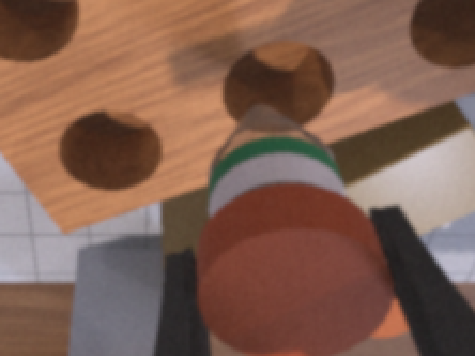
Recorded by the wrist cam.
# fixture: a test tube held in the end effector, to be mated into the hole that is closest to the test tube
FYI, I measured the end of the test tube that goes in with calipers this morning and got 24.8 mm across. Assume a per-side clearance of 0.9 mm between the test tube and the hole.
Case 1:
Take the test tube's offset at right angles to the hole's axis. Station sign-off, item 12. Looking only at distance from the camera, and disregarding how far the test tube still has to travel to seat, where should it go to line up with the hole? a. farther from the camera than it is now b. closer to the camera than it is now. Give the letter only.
a
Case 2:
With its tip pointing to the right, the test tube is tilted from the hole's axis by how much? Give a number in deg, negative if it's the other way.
2.3
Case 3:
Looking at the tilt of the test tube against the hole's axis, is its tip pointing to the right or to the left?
right
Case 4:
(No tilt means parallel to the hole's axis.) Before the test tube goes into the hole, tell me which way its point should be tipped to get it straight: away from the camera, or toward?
Toward
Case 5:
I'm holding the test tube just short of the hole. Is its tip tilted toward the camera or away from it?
Away from the camera.
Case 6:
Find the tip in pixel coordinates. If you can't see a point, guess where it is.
(260, 116)
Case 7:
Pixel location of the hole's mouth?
(277, 89)
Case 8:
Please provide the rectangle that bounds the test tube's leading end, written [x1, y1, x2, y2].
[246, 104, 274, 127]
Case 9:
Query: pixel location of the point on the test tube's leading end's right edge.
(273, 112)
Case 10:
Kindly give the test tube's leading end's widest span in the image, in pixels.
28 px
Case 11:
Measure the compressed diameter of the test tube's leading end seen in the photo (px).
23 px
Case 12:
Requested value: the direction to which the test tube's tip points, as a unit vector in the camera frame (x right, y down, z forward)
[0.06, -0.53, 0.84]
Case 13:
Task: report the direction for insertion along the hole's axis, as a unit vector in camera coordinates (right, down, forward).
[-0.01, -0.59, 0.81]
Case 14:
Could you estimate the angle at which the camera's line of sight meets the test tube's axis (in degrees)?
33.2°
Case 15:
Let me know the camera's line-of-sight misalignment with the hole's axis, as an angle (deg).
36.3°
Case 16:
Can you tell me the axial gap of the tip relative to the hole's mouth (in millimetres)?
11.1 mm
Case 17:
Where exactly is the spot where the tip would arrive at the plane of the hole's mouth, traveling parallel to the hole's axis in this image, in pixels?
(252, 88)
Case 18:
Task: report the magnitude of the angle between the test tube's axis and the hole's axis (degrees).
5.5°
